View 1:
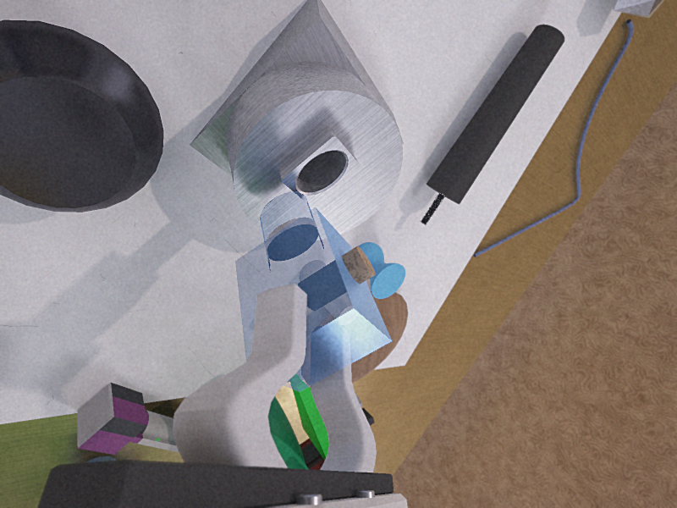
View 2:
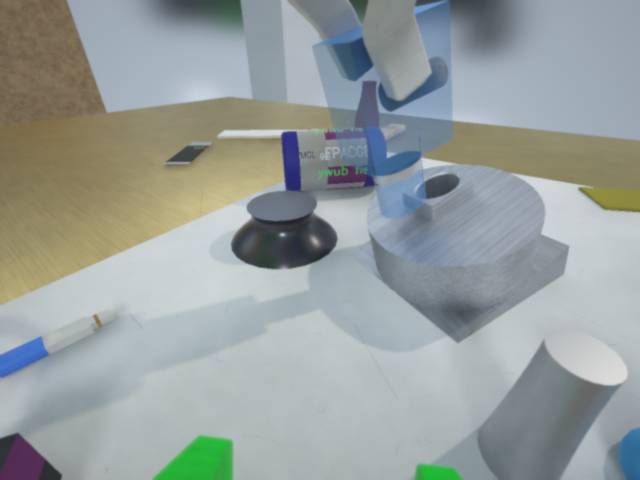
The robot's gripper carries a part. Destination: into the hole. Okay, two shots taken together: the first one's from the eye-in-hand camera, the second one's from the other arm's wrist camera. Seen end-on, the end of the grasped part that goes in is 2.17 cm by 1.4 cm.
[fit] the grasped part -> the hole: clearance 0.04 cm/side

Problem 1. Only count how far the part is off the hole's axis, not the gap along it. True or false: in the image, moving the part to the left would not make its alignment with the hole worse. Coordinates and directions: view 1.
False
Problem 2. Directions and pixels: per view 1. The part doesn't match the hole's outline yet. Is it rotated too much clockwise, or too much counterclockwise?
It's rotated too much clockwise.
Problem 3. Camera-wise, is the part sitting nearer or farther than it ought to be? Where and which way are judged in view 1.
farther
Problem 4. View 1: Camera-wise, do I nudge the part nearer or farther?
nearer
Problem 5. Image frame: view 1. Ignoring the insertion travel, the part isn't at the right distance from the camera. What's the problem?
It's too far from the camera.
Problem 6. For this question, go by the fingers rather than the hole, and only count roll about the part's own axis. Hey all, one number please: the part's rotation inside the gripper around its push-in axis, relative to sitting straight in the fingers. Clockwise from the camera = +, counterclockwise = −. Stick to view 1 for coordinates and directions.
-6°
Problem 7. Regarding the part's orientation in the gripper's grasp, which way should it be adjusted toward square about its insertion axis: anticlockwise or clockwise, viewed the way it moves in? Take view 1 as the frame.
Clockwise
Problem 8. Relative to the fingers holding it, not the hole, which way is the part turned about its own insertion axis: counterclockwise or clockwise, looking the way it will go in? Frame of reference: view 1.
Counterclockwise
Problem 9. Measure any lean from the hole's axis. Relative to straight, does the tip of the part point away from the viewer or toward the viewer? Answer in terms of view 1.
away
